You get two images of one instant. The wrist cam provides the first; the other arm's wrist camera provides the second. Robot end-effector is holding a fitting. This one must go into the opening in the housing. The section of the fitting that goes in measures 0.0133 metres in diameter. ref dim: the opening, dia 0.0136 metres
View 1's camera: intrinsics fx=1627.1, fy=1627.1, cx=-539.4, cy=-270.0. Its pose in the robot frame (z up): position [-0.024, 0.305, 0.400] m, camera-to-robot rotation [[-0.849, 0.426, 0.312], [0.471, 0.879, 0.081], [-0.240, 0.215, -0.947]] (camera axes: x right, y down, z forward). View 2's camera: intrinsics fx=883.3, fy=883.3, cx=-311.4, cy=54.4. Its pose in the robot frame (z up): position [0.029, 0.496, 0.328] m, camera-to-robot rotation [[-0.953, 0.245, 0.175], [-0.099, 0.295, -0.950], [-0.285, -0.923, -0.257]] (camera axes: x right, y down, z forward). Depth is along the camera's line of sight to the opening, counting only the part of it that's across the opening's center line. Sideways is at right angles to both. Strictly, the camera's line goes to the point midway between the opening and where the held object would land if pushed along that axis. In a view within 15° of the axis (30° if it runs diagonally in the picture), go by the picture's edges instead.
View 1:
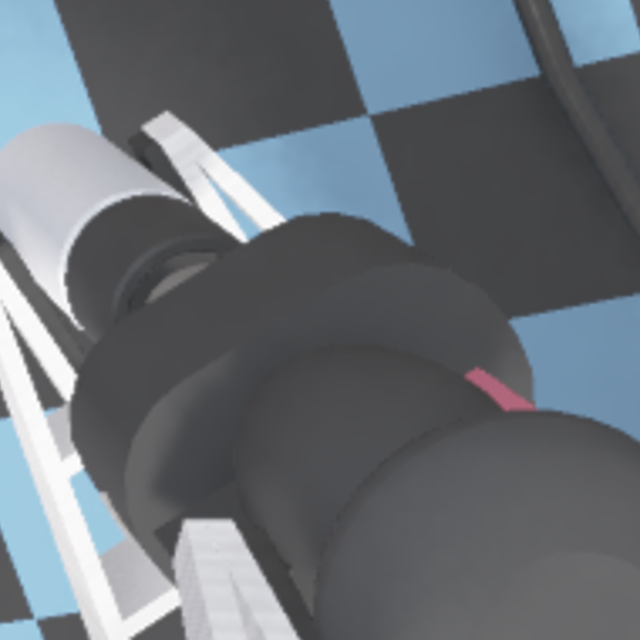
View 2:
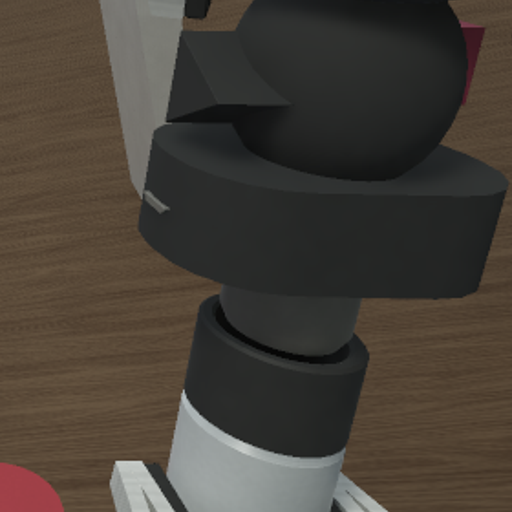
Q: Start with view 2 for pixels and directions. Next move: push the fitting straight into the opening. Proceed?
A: Yes. It's lined up and straight, so push it straight in.
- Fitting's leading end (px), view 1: (201, 326)
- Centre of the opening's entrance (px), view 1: (201, 324)
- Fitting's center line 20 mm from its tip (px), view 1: (316, 429)
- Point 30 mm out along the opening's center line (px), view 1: (387, 490)
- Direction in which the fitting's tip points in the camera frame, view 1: [-0.01, -0.05, 1.00]
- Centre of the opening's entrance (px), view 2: (281, 327)
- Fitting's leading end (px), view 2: (281, 326)
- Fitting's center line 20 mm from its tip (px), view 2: (315, 171)
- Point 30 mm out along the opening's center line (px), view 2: (334, 88)
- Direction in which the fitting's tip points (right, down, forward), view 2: [-0.01, 0.96, 0.27]
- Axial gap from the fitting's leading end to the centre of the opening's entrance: 0.2 mm
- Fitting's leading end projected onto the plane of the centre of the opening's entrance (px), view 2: (280, 327)
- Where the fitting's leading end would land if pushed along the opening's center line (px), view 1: (201, 325)
